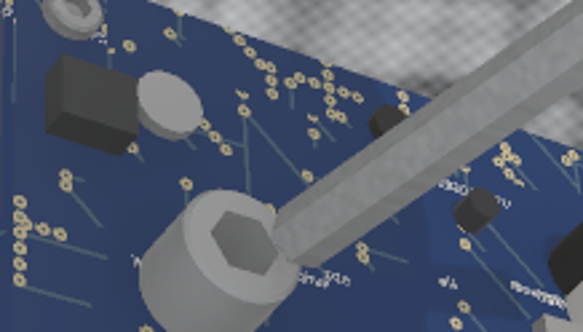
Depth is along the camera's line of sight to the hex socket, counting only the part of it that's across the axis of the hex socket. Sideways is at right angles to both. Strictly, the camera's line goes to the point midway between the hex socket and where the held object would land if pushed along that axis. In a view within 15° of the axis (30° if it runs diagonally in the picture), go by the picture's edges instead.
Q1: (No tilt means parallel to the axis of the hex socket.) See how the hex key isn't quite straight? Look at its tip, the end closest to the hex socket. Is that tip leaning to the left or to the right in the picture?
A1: Left
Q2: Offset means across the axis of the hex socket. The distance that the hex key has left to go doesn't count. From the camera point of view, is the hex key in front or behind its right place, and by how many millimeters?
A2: Behind, 2.3 mm
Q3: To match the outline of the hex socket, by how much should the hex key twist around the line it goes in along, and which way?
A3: Clockwise, 12°.
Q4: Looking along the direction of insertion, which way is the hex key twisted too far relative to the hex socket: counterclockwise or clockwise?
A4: counterclockwise
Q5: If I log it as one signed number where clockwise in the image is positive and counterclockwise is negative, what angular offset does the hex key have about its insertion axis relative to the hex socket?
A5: -12°
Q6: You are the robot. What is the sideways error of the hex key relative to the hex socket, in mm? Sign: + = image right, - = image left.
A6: +2.6 mm
